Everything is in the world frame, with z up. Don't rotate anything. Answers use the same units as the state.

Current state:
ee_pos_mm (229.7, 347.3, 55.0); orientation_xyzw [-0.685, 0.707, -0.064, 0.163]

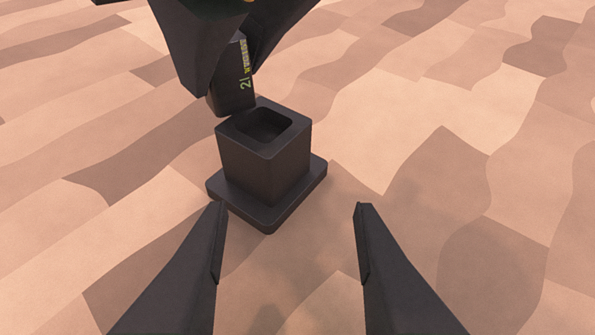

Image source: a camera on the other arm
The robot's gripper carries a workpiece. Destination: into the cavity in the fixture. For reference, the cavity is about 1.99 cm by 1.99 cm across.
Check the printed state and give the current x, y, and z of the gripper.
(229.7, 347.3, 55.0)
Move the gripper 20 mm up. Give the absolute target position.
(229.7, 347.3, 75.0)
